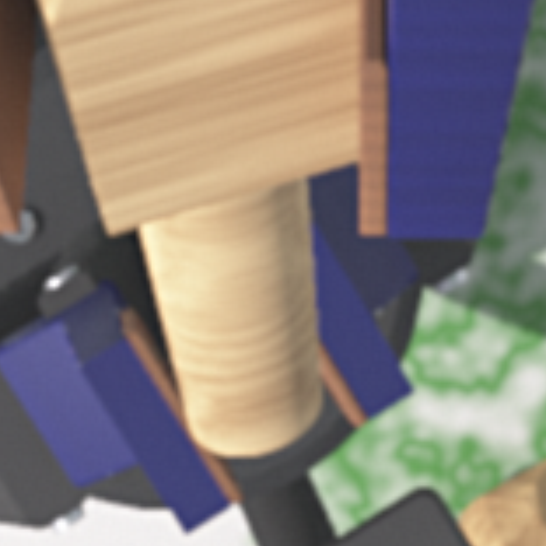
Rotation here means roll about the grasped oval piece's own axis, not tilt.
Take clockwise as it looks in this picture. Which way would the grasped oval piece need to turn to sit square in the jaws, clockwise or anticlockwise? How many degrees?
clockwise, 19 deg

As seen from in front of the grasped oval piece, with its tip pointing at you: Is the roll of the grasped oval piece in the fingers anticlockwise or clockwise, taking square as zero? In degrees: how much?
clockwise, 19 deg

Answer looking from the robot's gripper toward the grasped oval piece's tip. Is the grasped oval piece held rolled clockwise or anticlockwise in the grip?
anticlockwise

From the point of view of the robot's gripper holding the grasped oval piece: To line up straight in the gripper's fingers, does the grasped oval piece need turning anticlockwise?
no
